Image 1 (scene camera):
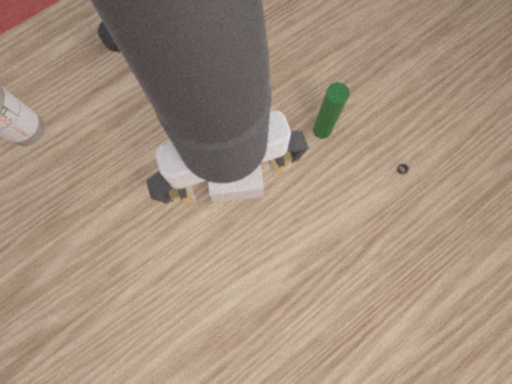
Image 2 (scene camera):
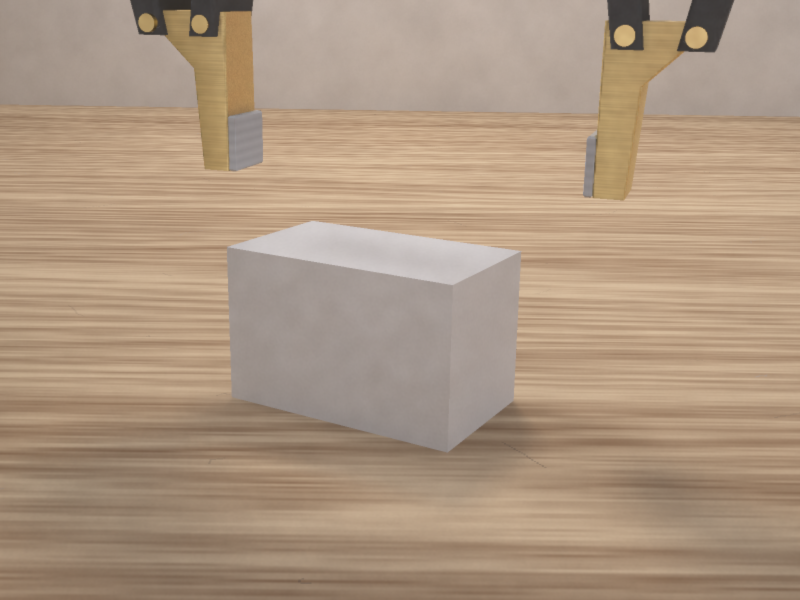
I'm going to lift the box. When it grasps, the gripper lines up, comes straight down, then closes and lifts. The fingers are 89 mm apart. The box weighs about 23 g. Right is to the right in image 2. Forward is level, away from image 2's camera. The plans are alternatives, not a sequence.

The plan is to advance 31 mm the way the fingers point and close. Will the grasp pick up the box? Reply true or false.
true

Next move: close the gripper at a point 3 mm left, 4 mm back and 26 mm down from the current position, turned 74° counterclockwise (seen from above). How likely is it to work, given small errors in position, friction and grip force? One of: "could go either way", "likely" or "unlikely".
likely

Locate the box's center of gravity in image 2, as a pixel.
[373, 325]
